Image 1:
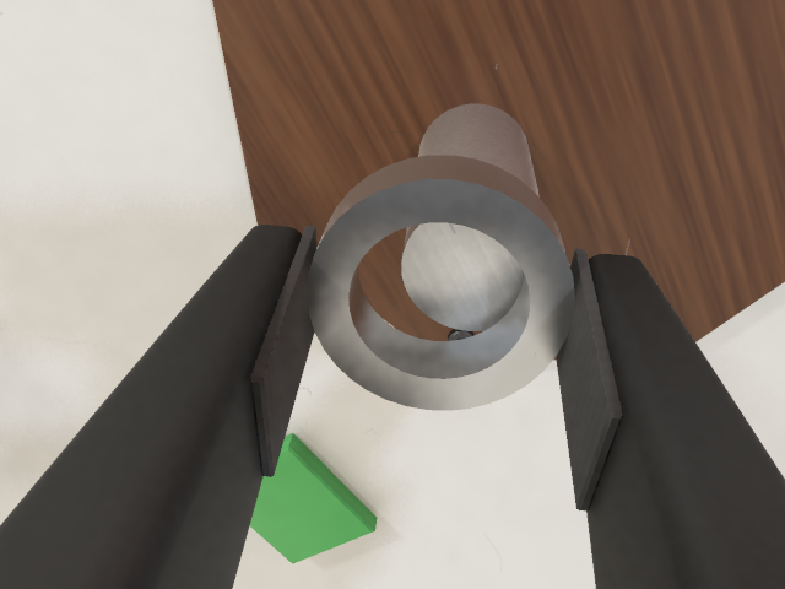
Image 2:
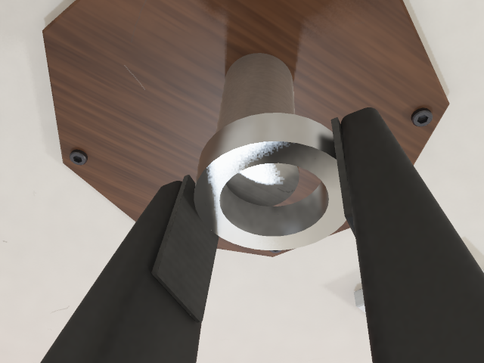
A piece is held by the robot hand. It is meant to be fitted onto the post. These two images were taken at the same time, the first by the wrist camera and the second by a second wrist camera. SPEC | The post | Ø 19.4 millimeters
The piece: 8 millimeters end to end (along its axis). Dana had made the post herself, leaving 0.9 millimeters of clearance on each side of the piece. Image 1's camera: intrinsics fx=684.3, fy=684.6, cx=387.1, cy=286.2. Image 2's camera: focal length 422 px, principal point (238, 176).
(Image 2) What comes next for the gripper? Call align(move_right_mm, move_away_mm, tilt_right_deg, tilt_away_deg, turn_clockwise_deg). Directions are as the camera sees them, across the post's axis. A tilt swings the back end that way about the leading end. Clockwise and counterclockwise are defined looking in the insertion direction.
align(-4.0, 2.3, -1, -2, 0)

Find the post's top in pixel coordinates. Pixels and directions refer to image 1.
(476, 270)

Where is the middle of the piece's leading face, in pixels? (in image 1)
(440, 271)

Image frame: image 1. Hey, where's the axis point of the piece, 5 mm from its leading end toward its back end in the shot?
(439, 291)

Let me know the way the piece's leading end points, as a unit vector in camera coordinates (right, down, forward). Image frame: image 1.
[0.10, -0.48, 0.87]

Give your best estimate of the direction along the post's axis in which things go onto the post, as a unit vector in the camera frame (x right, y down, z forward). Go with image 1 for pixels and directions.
[0.10, -0.53, 0.84]

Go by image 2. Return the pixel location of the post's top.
(253, 177)

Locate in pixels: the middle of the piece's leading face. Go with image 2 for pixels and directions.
(272, 172)

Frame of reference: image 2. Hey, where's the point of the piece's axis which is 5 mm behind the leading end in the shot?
(273, 190)

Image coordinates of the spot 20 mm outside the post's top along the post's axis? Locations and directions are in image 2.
(249, 251)

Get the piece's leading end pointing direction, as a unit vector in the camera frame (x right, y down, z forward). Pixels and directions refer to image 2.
[0.03, -0.70, 0.71]

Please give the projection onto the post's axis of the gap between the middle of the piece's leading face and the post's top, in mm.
0.9 mm

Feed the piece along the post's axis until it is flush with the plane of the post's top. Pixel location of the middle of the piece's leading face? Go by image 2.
(272, 170)

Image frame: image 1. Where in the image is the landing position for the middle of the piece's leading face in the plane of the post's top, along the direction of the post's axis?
(440, 268)
